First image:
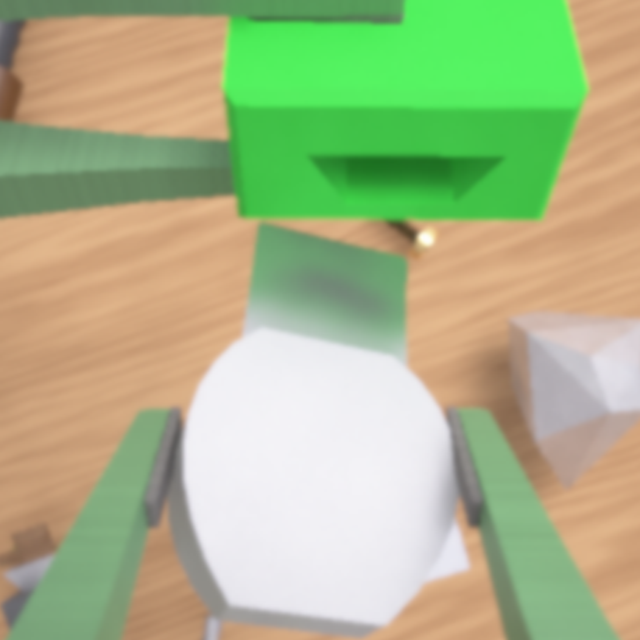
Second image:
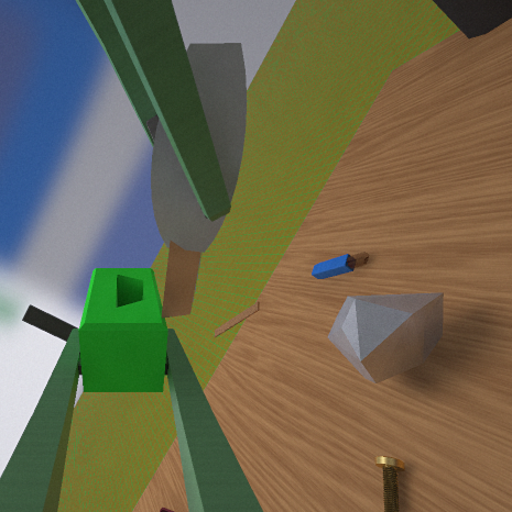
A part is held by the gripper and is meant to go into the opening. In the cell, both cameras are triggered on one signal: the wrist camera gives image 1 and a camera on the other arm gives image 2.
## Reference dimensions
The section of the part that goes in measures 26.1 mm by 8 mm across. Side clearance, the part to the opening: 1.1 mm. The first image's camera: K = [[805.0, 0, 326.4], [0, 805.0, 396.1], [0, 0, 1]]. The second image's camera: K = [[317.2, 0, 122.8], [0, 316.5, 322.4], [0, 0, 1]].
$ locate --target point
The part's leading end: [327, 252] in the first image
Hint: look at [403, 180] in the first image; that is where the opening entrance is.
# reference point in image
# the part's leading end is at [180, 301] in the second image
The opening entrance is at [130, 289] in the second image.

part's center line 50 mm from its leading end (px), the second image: [207, 119]
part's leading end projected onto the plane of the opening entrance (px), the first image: [327, 249]
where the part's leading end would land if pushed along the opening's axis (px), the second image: [180, 303]
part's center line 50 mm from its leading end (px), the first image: [306, 533]
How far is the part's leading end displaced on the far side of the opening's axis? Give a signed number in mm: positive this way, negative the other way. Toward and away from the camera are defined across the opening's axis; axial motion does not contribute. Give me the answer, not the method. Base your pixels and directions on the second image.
-9.7
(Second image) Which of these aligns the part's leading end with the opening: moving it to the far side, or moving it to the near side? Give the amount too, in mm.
far side, 9.7 mm
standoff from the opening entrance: 0.7 mm
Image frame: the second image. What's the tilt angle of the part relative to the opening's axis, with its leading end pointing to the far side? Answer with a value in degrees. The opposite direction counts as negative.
3
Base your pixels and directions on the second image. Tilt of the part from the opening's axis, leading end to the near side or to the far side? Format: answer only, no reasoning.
far side
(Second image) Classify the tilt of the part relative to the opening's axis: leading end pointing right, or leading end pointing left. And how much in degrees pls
left, 2°
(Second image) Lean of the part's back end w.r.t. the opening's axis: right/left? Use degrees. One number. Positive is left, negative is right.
-2
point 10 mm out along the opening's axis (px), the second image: [130, 262]
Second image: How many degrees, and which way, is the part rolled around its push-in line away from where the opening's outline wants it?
16° clockwise.
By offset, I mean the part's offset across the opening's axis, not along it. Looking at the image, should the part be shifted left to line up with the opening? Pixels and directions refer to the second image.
Yes
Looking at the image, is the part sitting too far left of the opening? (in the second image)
No
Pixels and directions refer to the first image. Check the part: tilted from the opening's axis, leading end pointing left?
no
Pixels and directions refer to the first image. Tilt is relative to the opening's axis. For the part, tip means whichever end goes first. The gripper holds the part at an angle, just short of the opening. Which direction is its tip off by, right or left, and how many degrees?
Right, 4 degrees
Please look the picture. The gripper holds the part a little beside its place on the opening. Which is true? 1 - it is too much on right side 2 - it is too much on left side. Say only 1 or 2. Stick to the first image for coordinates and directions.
2
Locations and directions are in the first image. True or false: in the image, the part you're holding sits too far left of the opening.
True
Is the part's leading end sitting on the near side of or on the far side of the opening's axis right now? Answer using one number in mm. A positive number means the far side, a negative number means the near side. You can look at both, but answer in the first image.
15.2
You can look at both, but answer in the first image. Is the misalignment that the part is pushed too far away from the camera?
Yes
